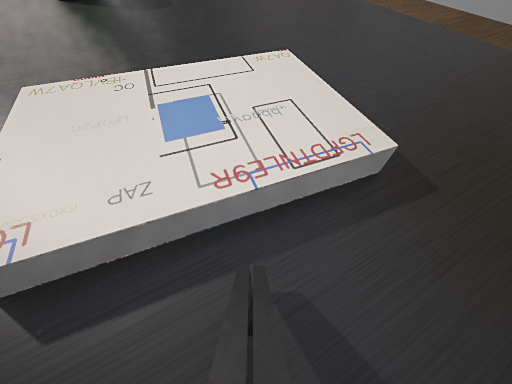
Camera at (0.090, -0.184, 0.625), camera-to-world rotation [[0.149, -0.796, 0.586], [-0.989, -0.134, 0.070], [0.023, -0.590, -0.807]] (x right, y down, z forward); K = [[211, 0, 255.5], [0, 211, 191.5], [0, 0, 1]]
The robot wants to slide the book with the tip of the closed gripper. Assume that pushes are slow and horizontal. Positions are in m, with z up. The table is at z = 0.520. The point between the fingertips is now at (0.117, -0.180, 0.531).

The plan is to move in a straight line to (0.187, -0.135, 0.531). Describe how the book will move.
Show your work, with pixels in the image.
The push goes from (251, 268) to (199, 148).
In the image, it goes mostly up.
The center of mass is at (194, 128).
The push's line passes through the center of mass.
Pushing up, through the center of mass, slides it with almost no turn.
Answer: It slides along with almost no turn.
